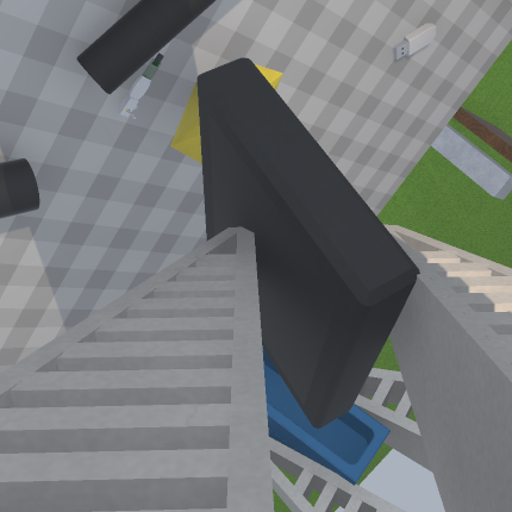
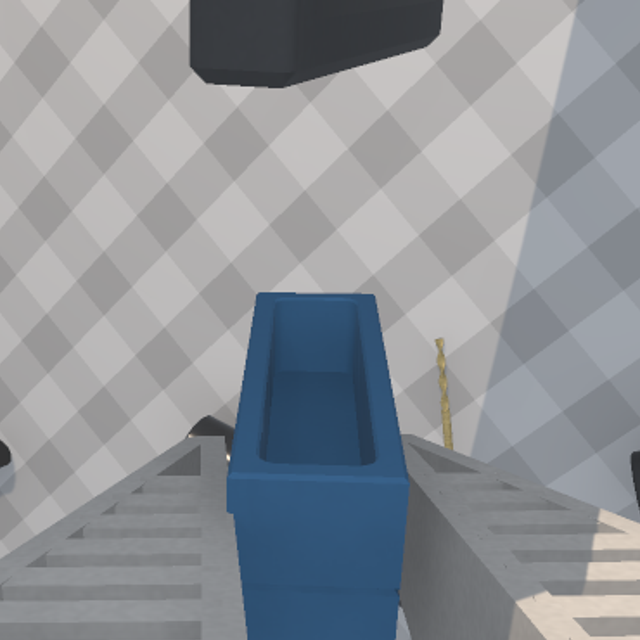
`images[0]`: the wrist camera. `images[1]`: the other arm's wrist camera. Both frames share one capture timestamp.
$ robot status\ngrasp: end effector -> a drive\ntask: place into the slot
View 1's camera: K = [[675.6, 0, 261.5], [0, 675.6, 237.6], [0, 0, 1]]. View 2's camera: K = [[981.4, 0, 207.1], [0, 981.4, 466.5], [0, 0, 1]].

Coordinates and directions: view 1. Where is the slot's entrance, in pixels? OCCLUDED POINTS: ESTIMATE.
(288, 392)

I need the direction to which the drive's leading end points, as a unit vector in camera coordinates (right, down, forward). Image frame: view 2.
[0.00, 0.88, 0.47]

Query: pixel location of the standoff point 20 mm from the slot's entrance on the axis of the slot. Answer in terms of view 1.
(293, 365)

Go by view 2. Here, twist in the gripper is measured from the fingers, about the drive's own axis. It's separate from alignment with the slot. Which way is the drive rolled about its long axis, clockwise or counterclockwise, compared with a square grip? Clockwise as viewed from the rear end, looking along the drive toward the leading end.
counterclockwise

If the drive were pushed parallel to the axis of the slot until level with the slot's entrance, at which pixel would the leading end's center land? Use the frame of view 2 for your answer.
(322, 344)

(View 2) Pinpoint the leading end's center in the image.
(333, 62)

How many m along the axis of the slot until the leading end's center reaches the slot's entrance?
0.0300 m

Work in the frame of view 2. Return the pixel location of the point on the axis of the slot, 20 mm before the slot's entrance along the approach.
(323, 177)

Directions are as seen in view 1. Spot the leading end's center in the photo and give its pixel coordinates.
(275, 330)

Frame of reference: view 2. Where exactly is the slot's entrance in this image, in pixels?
(316, 364)

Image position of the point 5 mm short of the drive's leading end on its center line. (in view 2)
(336, 7)

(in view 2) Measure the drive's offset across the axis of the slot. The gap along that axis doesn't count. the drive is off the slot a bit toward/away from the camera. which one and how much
away, 6.3 mm

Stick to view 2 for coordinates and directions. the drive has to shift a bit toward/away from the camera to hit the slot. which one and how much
toward, 6.3 mm

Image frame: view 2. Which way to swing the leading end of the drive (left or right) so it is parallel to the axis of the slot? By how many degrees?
right, 1 degree

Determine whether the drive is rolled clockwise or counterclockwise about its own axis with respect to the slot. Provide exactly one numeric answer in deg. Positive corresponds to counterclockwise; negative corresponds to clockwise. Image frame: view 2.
-22

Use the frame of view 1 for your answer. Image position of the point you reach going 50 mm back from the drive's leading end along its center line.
(294, 204)

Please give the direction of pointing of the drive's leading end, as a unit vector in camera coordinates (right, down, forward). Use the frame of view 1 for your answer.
[-0.04, 0.51, 0.86]

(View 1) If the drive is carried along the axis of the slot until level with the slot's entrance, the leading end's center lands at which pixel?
(270, 375)

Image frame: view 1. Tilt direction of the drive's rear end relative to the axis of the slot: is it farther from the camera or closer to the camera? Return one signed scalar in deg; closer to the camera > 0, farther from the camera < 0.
-1

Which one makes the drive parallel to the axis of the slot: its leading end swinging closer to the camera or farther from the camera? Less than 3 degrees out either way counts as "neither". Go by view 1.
neither
